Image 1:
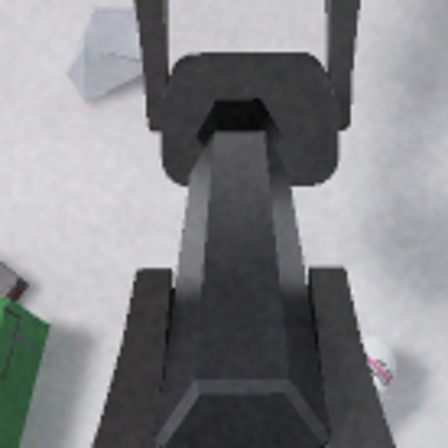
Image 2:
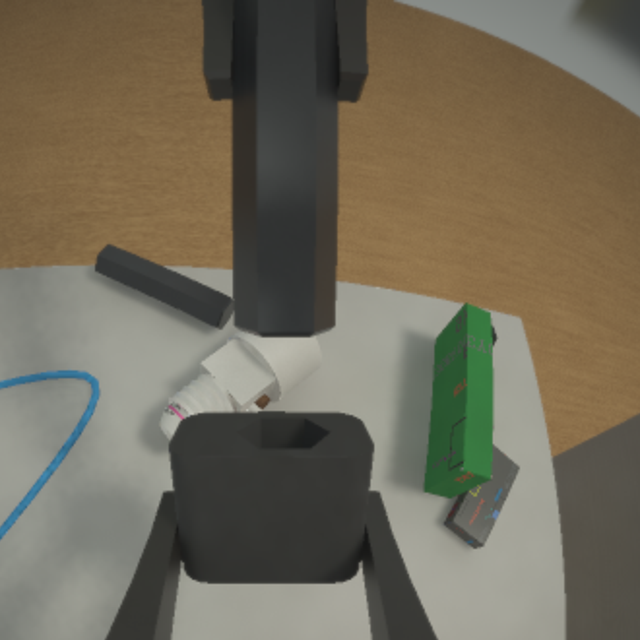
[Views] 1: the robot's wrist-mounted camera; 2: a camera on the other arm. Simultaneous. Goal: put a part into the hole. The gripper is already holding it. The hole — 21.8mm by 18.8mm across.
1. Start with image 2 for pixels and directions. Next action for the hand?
It's lined up and straight, so slide it straight in.

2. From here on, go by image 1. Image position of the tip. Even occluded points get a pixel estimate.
(239, 170)

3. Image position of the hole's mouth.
(239, 135)

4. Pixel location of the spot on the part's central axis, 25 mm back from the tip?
(240, 219)

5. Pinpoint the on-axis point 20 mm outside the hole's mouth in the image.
(239, 164)

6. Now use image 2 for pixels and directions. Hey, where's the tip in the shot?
(284, 330)

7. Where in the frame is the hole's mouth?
(283, 432)

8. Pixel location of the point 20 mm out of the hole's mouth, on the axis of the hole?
(284, 345)

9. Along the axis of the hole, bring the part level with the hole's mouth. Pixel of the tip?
(283, 432)

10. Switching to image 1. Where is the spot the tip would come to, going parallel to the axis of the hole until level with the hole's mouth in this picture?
(239, 135)
